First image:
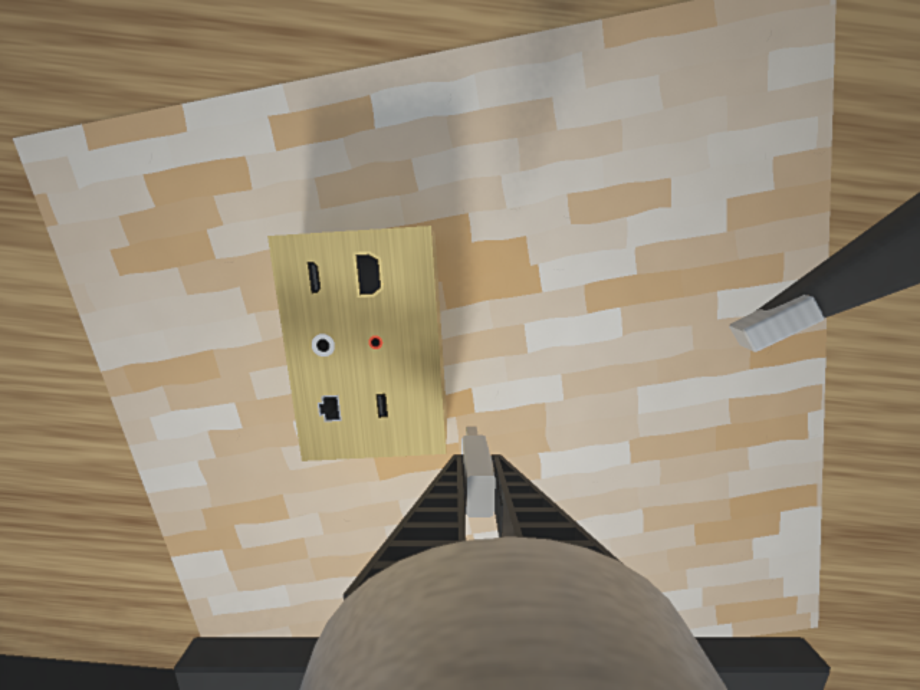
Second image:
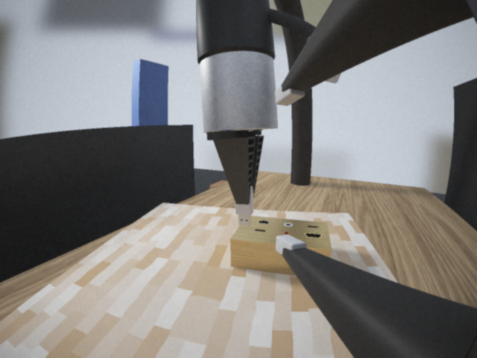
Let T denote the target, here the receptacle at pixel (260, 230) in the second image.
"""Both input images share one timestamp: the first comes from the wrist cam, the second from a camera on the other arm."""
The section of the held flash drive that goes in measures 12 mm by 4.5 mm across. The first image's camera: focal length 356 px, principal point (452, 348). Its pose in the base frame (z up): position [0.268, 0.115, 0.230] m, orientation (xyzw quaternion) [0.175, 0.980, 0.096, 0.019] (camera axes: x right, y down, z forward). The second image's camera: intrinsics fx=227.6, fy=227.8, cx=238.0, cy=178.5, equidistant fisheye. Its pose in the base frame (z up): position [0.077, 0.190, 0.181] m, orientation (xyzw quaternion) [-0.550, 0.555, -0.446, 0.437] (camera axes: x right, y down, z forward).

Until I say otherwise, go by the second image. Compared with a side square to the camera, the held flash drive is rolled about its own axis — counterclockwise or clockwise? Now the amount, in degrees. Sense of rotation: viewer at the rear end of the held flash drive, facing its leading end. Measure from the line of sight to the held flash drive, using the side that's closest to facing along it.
Unclear from this view: probably between 38 degrees clockwise and 1 degree counterclockwise. I'd look again from closer, or from another side.
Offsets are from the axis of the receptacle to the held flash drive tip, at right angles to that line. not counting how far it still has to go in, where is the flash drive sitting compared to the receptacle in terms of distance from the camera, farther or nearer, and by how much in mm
nearer, 40.0 mm
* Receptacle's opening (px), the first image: (382, 405)
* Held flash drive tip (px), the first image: (471, 438)
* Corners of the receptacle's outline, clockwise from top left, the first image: (375, 393), (385, 393), (388, 417), (378, 418)
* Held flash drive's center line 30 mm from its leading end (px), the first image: (478, 480)
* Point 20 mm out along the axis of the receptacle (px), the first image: (372, 421)
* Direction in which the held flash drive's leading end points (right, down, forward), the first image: [-0.03, -0.23, 0.97]
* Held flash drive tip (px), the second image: (245, 224)
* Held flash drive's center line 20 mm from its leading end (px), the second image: (244, 205)
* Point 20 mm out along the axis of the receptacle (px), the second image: (260, 215)
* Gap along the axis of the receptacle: 25.4 mm
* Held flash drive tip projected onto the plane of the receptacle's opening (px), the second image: (244, 246)
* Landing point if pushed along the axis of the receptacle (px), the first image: (468, 416)
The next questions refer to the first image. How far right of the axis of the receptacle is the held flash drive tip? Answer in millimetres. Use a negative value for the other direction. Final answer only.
43.1
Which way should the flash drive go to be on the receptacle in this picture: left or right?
left
